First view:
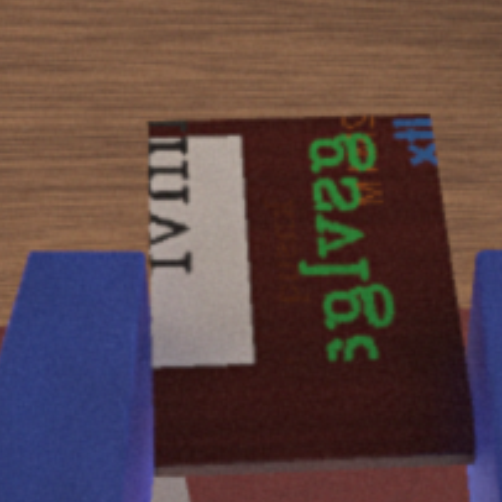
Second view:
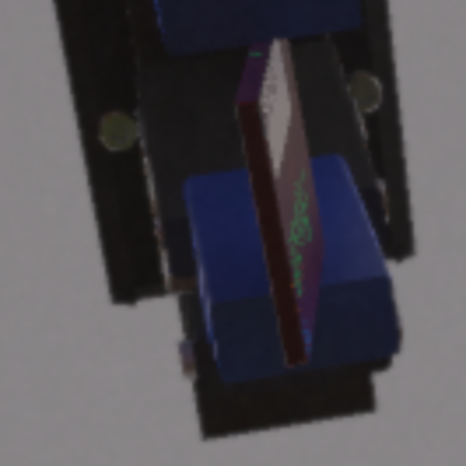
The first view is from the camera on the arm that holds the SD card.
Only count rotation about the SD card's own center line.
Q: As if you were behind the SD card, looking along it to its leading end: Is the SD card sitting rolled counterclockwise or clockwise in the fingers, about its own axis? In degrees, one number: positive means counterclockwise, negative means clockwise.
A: -3
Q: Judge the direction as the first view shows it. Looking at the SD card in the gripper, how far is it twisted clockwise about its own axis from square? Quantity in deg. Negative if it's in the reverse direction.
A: 3
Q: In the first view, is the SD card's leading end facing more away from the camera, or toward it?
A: away
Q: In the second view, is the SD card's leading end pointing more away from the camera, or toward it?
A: toward
